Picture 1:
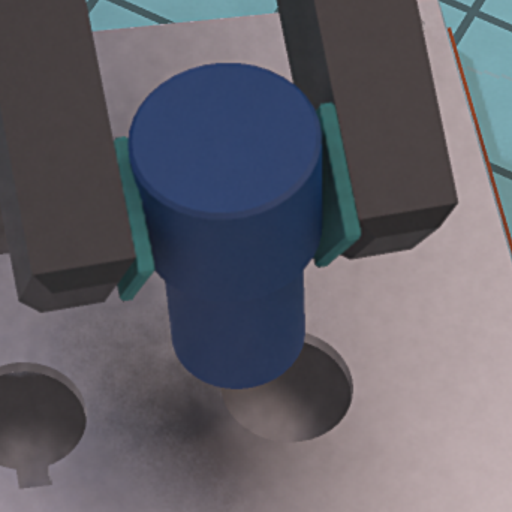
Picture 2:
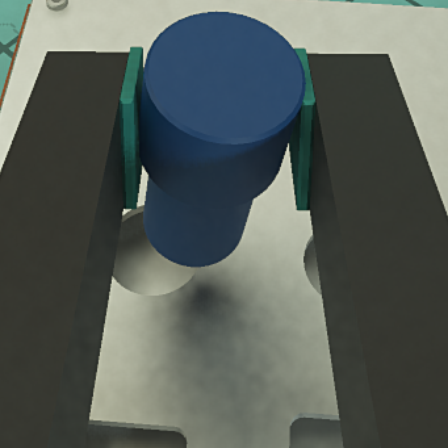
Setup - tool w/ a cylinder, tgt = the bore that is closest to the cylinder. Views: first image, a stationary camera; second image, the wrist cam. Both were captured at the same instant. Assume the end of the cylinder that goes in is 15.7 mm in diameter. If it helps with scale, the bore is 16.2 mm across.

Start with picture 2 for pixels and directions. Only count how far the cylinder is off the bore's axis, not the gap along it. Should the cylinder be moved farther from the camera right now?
Yes

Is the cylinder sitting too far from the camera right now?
No

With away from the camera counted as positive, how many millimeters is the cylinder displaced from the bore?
-1.8 mm

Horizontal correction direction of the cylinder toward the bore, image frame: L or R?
L

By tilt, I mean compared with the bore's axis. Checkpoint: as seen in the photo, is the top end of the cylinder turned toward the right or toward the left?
right
